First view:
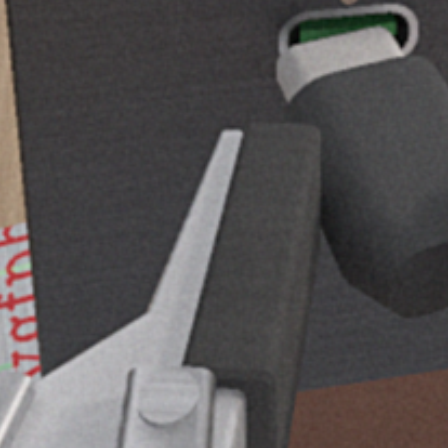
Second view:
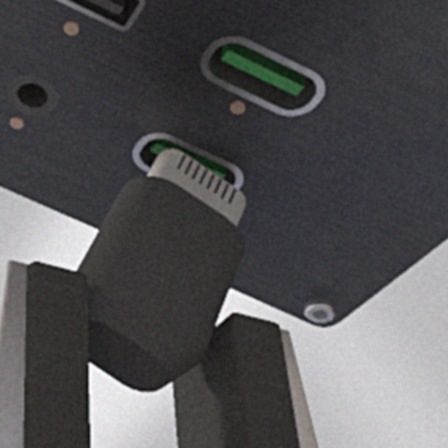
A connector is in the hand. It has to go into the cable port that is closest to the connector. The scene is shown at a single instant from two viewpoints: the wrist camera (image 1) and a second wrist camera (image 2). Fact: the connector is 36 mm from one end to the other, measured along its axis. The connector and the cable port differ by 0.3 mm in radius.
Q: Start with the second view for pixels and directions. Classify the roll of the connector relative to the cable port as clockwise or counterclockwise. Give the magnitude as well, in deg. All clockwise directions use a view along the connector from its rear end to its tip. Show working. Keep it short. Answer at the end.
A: Across its tip, its midline runs from (159, 154) to (241, 209)
Matched to the cable port, that would run from (158, 154) to (241, 209)
So it's rolled about 1° clockwise
Answer: 1 degree clockwise

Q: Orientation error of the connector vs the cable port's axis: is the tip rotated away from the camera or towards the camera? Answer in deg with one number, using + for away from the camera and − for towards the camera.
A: 6

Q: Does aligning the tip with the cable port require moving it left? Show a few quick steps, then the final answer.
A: Tip at (200, 182), cable port at (187, 167)
Gap along the axis ≈ 2.6 mm
Pushed straight in, it lands at (201, 170)
Its miss has a component of 14.5 px right
Scale that way ≈ 6.82 px/mm
Offset = 14.5 / 6.82 = 2.1 mm
Answer: yes

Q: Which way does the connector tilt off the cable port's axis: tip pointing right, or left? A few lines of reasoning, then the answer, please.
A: Tip at (200, 182)
30 mm back along its center line: (134, 321)
If it were straight, that would be at (179, 346)
The difference has a component of 48.2 px left
At about 7.99 px/mm, that's 48.2 / 7.99 = 6.0 mm
Its rear end leans asin(6.0 / 30) = 12° that way, so its tip points right
Answer: right
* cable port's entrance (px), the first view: (349, 37)
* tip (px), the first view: (334, 56)
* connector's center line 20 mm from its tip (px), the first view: (393, 163)
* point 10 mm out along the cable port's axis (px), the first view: (358, 88)
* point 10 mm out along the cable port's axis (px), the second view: (181, 215)
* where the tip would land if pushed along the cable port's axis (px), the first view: (332, 43)
